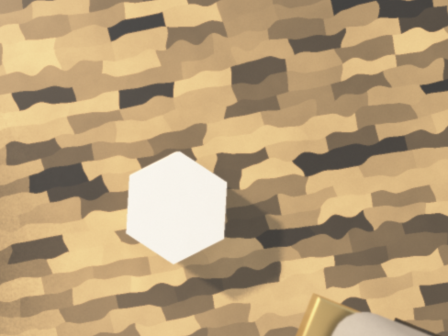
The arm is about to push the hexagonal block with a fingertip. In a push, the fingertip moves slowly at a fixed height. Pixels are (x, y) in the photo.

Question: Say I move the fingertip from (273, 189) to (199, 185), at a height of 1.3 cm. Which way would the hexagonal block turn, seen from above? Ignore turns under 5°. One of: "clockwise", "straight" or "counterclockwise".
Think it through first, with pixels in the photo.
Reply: In the photo, it goes mostly left.
The center of mass is at (174, 205).
The push's line passes above the center of mass.
Pushing left, above the center of mass, turns it counterclockwise.
Answer: counterclockwise
